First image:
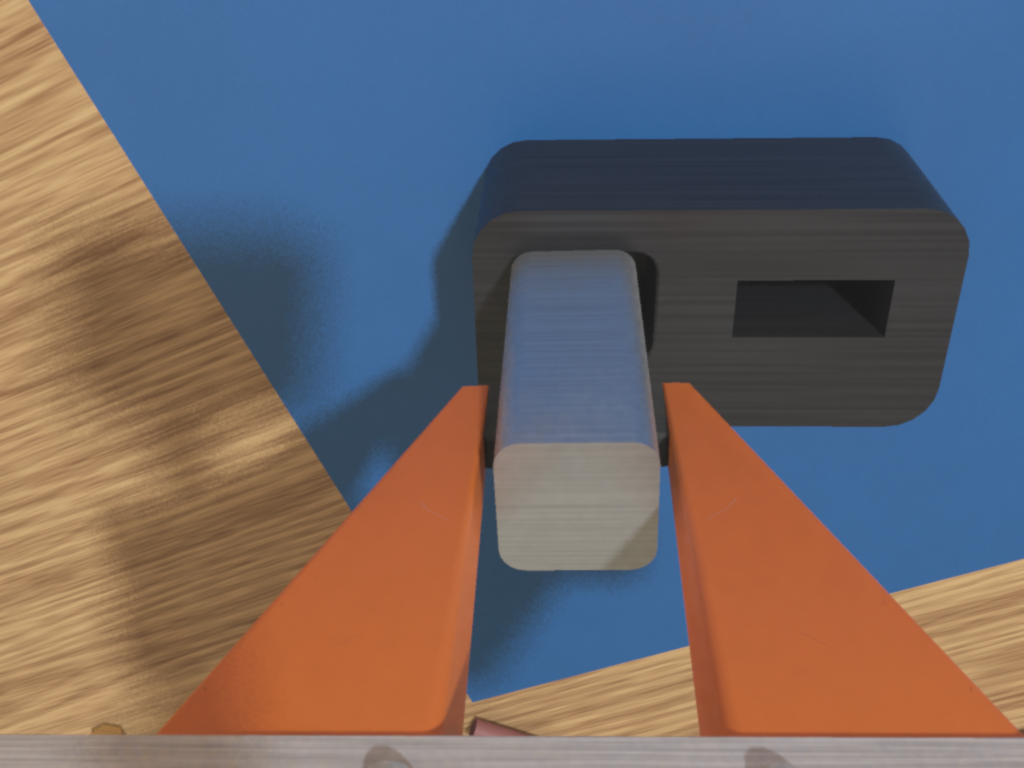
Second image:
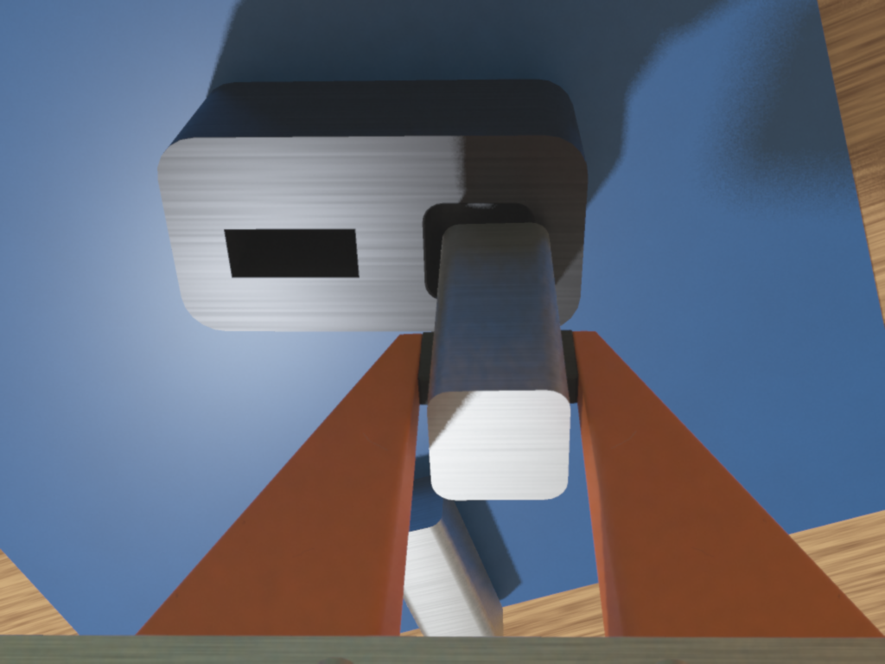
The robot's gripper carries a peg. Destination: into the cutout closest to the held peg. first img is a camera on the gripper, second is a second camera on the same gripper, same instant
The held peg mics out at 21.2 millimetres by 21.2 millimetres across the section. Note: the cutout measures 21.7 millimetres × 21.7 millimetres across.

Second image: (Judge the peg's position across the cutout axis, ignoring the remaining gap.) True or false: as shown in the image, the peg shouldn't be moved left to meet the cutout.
False
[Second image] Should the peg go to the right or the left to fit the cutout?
It should go to the left.
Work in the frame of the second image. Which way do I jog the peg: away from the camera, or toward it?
toward
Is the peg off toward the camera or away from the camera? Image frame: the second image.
away from the camera
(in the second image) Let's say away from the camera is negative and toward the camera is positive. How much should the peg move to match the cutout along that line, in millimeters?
+2.4 mm
